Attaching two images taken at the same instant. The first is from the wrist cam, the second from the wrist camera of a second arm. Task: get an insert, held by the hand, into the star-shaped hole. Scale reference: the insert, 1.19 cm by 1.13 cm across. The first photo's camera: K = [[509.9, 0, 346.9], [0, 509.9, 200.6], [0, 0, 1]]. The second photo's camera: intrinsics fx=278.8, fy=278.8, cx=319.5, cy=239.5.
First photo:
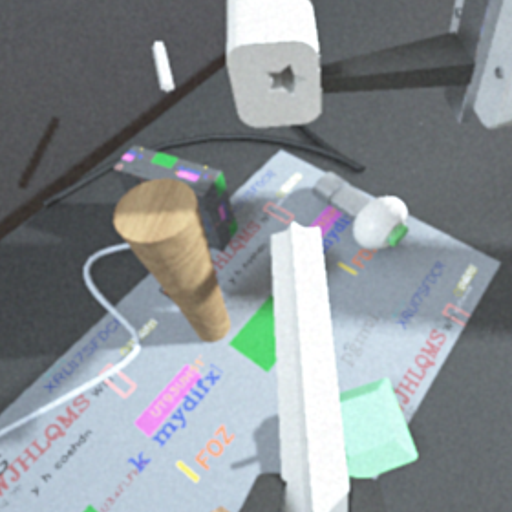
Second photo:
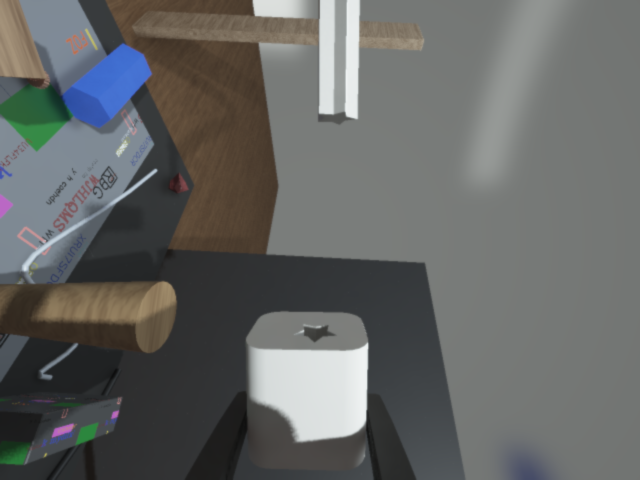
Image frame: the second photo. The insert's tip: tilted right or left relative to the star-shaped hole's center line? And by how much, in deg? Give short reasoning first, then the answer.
Tip at [335, 118]
30 mm back along its center line: [337, 6]
If it were straight, that would be at [337, 6]
The difference has a component of 0.0 px right
At about 3.59 px/mm, that's 0.0 / 3.59 = 0.0 mm
Its back end leans asin(0.0 / 30) = 0° that way
=> 0°
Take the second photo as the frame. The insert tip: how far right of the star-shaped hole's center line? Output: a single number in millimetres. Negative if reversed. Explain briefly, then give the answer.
Tip at [335, 118], star-shaped hole at [315, 332]
Gap along the axis ≈ 64.5 mm
Pushed straight in, it lands at [333, 332]
Its miss has a component of 17.9 px right
Scale that way ≈ 3.19 px/mm
Offset = 17.9 / 3.19 = 5.6 mm
=> 5.6
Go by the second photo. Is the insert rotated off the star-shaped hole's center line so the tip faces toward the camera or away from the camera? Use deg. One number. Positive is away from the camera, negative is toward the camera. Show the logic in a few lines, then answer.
If it were straight, the insert would be seen about 108° from end-on
It's seen about 108° from end-on
Its back end leans 108 - 108 = 0°
=> 0
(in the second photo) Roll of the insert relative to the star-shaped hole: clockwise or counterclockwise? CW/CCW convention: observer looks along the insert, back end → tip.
Counterclockwise
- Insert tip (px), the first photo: [296, 235]
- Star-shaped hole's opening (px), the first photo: [284, 80]
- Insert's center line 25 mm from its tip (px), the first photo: [304, 331]
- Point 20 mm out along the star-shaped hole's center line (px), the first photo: [288, 123]
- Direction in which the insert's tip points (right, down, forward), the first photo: [-0.13, -0.80, 0.59]
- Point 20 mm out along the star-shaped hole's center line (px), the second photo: [315, 269]
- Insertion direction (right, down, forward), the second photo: [-0.01, 0.99, 0.10]
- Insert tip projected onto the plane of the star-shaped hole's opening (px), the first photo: [283, 67]
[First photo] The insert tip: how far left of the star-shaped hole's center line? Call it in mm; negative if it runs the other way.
0.3
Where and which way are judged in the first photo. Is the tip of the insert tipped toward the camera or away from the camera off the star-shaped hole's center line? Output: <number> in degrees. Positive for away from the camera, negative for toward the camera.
0
